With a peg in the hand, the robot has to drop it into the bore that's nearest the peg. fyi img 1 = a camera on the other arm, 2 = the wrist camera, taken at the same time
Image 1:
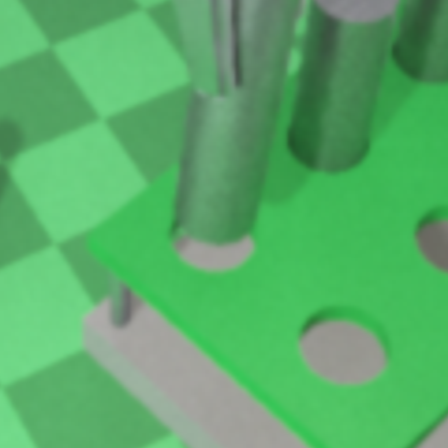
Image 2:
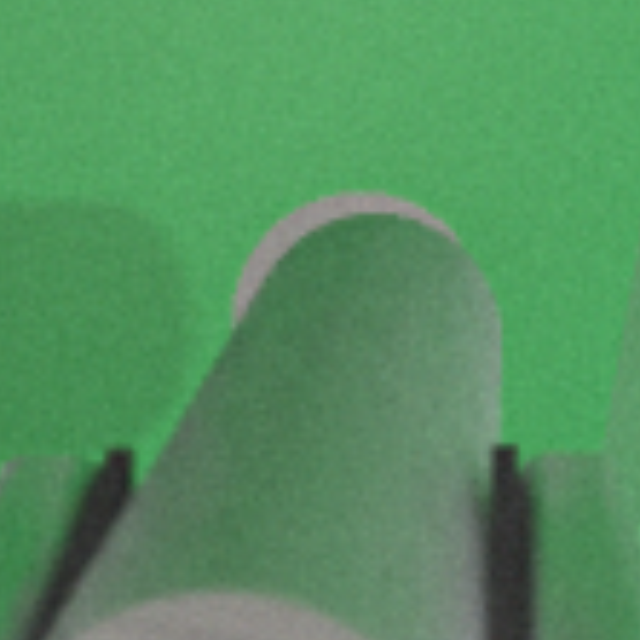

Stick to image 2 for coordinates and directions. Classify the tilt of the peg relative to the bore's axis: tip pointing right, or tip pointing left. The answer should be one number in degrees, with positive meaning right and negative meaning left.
6
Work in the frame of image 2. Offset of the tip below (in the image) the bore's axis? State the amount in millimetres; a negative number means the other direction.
-0.3
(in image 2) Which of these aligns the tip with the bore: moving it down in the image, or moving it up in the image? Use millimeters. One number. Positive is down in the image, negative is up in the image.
0.3
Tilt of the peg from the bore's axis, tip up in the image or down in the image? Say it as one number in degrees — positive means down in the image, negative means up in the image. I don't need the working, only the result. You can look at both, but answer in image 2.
0
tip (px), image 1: (214, 212)
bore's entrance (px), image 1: (213, 234)
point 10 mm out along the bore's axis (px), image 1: (215, 208)
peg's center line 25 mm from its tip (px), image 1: (228, 136)
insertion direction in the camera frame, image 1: [-0.01, 0.64, 0.77]
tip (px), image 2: (375, 341)
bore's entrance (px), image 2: (358, 319)
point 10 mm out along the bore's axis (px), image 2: (363, 346)
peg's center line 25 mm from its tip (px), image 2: (350, 423)
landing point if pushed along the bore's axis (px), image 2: (369, 315)
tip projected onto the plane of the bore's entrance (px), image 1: (212, 237)
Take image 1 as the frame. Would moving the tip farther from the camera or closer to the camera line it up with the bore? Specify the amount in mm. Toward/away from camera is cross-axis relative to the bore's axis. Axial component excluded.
0.9 mm farther
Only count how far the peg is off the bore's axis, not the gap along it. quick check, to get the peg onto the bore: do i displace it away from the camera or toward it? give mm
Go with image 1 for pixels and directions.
away from the camera, 0.9 mm
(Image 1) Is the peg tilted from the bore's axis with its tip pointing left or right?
left
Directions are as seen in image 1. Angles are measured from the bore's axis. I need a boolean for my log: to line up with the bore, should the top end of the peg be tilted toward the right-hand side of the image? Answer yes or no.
no
